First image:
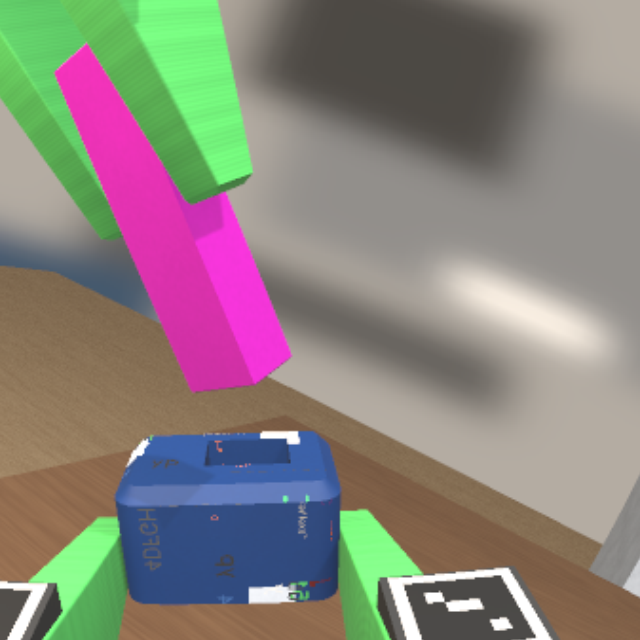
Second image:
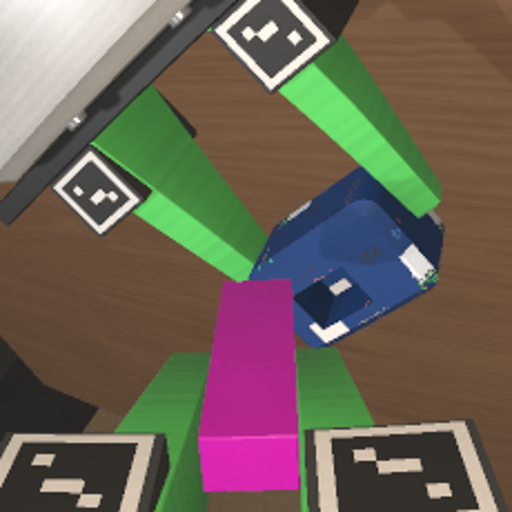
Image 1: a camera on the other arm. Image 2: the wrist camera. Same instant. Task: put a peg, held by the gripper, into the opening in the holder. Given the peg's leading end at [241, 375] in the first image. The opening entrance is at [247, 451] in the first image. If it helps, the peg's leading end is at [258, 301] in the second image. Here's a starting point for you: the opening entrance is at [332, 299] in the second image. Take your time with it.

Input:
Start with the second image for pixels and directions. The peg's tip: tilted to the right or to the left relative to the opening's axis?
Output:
Left
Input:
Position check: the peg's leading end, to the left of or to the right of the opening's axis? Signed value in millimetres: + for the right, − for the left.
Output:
-13.5
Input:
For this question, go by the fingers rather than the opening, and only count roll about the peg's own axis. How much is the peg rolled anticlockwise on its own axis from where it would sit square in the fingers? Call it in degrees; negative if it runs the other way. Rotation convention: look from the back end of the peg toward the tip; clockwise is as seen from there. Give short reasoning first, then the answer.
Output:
Across its tip, its midline runs from [224, 303] to [292, 300]
Square in the fingers, that would run from [224, 303] to [292, 300]
So it's rolled about 0°
Answer: 0
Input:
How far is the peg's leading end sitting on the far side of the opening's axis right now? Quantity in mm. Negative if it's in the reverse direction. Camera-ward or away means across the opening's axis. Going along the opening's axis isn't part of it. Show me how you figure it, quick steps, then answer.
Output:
The second image: tip at [258, 301], opening at [332, 299]
The first image: tip at [241, 375], opening at [247, 451]
Let g be the gap along the axis, d the offset away from the second image's camera, and s the offset to the right in the second image
s ≈ -13.5 mm
In the second image it looks 5.0 mm out along the axis: 0.62 g + 0.78 d + 0.05 s = 5.0
In the first image it looks 10.9 mm out along the axis: 0.91 g + 0.19 d + 0.36 s = 10.9
Solving: g = 18.9 mm, d = -7.8 mm
Answer: -7.8
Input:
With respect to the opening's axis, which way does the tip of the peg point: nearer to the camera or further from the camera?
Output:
Further
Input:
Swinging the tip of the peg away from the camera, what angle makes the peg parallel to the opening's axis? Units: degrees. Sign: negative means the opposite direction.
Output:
-17
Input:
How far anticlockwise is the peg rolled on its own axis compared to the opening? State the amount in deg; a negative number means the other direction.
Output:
-39
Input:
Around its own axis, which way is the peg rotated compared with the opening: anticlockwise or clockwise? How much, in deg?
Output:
Clockwise, 39°
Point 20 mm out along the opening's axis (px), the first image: [242, 341]
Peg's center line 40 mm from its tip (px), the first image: [131, 114]
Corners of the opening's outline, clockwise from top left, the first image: [208, 440], [287, 438], [290, 463], [204, 466]
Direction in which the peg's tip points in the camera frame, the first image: [0.38, 0.89, 0.27]
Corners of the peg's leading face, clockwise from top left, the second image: [223, 281], [291, 278], [293, 321], [226, 324]
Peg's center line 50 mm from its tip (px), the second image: [250, 461]
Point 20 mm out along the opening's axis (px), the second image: [310, 359]
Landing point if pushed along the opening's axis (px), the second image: [284, 248]
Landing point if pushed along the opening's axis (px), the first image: [246, 492]
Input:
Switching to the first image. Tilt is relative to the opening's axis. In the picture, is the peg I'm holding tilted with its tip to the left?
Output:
No
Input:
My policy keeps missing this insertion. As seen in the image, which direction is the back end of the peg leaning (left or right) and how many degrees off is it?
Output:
Left, 20 degrees
